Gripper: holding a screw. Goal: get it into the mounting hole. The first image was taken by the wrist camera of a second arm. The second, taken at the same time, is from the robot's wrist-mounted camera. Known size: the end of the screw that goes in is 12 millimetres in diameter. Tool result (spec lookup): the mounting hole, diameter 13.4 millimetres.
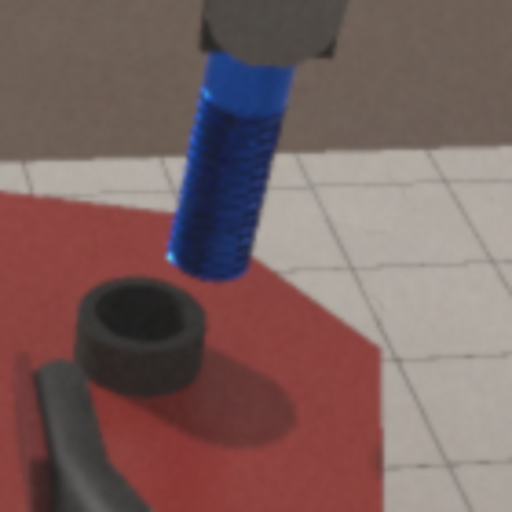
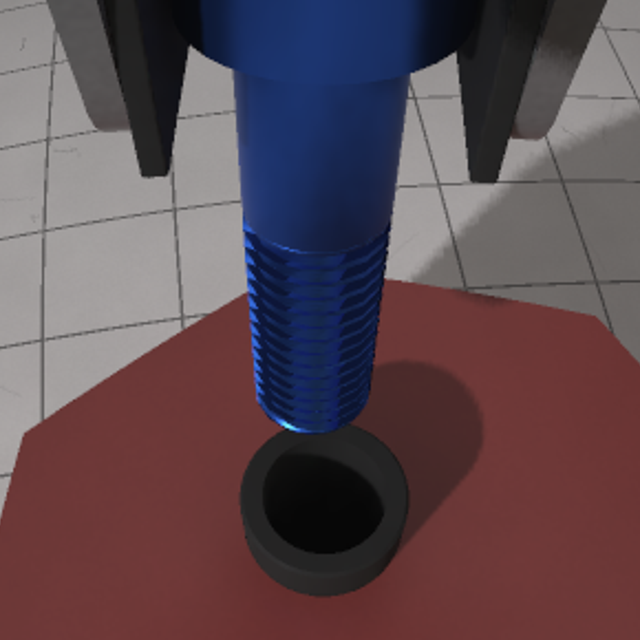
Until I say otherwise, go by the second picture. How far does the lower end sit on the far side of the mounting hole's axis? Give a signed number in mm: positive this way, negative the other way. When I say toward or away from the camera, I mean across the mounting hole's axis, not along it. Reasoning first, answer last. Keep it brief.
The second picture: lower end at (313, 387), mounting hole at (324, 494)
The first picture: lower end at (207, 259), mounting hole at (142, 312)
Let g be the gap along the axis, d the offset away from the second picture's camera, and s the offset to the right in the second picture
s ≈ -1.6 mm
In the second picture it looks 11.0 mm out along the axis: 0.37 g + 0.93 d + 0.02 s = 11.0
In the first picture it looks 8.4 mm out along the axis: 0.81 g + 0.06 d - 0.58 s = 8.4
Solving: g = 8.6 mm, d = 8.4 mm
Answer: 8.4
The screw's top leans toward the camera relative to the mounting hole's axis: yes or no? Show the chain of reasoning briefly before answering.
Lower end at (313, 387)
30 mm back along its center line: (318, 175)
If it were straight, that would be at (316, 196)
The difference has a component of 21.8 px away from the camera
At about 9.86 px/mm, that's 21.8 / 9.86 = 2.2 mm
Its top leans asin(2.2 / 30) = 4° that way, so its lower end points toward the camera
Answer: No
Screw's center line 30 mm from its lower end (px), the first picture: (248, 74)
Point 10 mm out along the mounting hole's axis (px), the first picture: (149, 254)
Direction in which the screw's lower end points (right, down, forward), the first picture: [-0.15, 0.85, 0.51]
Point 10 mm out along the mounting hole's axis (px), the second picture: (326, 457)
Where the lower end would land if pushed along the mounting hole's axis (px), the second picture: (312, 424)
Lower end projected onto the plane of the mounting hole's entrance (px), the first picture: (201, 309)
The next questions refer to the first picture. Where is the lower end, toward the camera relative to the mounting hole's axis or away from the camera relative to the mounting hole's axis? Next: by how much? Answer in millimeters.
Away, 2.6 mm
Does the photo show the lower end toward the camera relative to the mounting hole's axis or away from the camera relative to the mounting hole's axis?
Away
